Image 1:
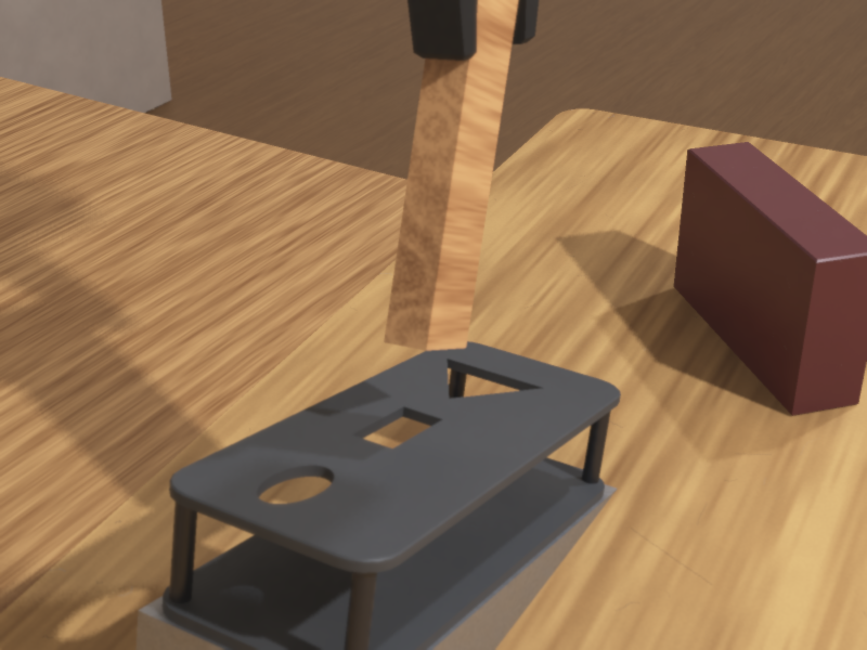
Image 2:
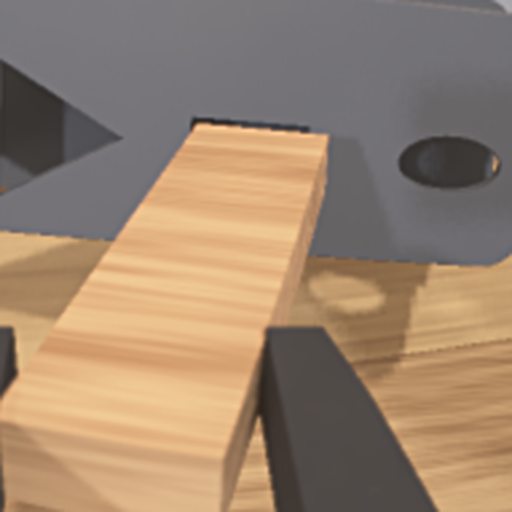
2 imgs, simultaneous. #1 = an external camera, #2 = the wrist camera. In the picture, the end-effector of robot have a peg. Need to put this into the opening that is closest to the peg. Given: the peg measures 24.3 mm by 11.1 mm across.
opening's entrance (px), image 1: (398, 426)
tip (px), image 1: (426, 345)
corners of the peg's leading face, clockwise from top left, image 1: (383, 342), (425, 340), (466, 347), (426, 350)
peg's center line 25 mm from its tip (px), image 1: (441, 242)
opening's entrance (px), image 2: (248, 148)
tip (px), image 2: (261, 158)
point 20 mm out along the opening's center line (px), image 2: (254, 178)
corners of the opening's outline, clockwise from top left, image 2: (191, 116), (309, 126), (303, 179), (186, 170)
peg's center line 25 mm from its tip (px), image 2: (235, 213)
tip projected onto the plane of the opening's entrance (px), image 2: (253, 124)
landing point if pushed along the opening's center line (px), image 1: (415, 433)
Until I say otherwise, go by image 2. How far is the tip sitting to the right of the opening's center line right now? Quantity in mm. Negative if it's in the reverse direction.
2.1
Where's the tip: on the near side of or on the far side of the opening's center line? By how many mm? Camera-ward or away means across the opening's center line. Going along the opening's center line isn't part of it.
4.8 mm to the near side
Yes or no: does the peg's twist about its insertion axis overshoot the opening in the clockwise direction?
No
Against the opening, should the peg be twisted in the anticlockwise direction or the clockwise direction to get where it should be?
clockwise
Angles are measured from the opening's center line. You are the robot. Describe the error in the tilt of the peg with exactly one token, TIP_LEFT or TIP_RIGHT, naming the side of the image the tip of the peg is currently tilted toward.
TIP_RIGHT
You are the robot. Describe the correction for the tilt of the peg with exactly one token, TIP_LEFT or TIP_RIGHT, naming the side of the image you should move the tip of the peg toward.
TIP_LEFT
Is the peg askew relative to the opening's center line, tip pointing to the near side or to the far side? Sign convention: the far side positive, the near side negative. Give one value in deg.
-1
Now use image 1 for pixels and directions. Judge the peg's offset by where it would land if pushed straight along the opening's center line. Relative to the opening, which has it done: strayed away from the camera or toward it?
toward
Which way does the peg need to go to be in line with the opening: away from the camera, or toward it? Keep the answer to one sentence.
It needs to go away from the camera.
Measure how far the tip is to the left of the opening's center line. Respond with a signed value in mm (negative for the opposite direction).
-4.3
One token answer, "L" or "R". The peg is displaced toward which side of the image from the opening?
R
